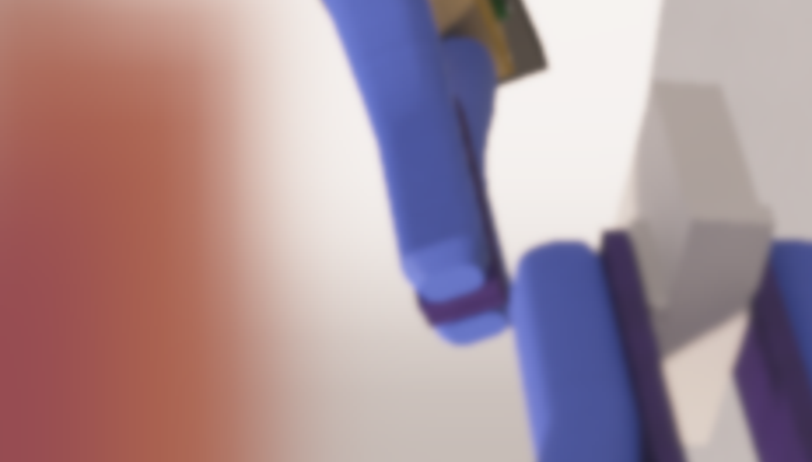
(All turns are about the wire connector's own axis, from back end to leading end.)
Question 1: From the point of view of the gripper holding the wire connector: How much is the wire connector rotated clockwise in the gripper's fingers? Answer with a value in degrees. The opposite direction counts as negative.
5
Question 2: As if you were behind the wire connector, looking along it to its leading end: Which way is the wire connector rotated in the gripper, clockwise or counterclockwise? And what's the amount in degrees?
clockwise, 5°
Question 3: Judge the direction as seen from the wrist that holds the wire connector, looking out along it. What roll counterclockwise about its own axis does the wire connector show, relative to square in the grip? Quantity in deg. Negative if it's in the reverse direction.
-5
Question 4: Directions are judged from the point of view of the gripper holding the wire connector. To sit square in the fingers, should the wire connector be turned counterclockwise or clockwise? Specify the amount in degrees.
counterclockwise, 5°
